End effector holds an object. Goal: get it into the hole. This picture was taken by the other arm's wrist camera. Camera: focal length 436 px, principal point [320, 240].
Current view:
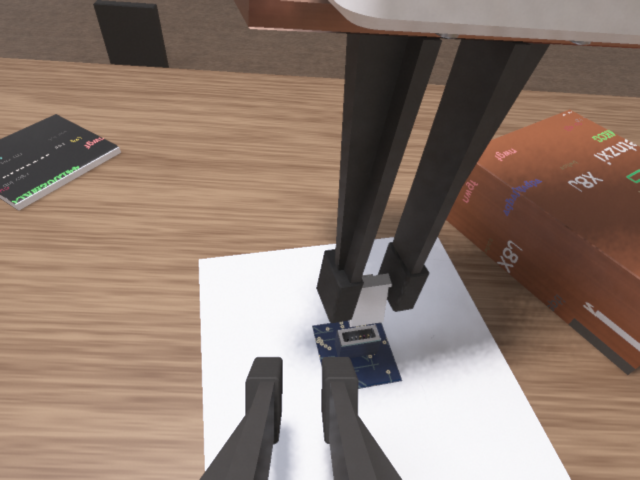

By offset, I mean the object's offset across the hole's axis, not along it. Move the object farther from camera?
Yes
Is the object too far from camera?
No
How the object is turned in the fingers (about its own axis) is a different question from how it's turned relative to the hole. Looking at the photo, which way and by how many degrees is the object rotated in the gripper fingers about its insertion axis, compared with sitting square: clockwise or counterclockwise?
clockwise, 8.7°
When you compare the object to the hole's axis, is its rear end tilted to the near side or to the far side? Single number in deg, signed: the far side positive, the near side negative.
-4.8
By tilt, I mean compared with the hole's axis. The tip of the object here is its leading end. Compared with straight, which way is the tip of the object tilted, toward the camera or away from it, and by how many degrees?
Away from the camera, 4.8°
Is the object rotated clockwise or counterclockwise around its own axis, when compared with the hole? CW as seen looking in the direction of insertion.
Clockwise
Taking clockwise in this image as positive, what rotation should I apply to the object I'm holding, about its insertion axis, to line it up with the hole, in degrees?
-3.5°
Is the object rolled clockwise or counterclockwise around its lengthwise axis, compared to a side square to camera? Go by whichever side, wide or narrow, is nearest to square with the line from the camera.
Counterclockwise
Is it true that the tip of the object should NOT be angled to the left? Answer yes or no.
no
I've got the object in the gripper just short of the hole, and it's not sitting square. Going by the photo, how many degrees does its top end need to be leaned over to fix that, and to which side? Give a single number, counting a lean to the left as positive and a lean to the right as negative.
-4.3°
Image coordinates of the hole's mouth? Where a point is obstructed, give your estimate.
[358, 335]
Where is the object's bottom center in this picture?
[365, 320]
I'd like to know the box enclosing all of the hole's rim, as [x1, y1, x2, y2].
[341, 327, 376, 342]
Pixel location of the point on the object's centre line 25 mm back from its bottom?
[368, 288]
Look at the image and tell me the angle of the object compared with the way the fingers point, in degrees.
12.6°
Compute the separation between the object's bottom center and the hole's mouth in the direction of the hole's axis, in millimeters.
18.1 mm
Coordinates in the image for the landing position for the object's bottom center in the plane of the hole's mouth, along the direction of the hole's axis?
[360, 341]
